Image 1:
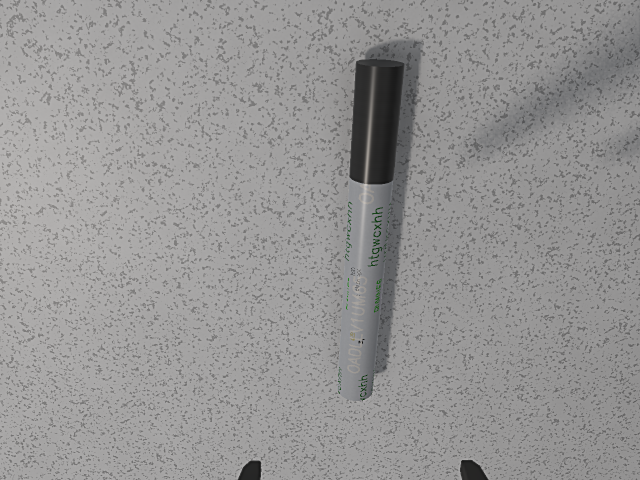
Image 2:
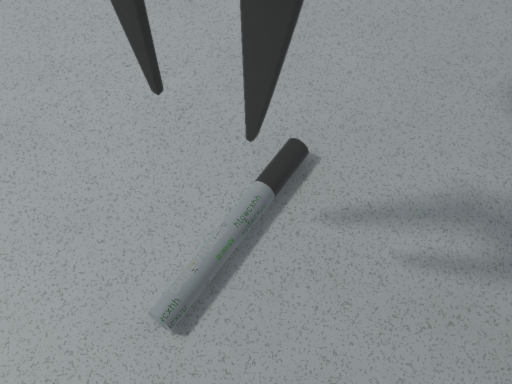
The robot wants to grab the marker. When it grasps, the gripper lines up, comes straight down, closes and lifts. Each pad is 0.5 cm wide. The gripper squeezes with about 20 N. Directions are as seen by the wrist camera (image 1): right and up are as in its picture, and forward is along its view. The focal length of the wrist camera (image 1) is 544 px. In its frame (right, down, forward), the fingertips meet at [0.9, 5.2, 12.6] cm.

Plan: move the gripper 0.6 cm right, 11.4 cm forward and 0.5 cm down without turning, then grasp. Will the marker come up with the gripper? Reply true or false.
true
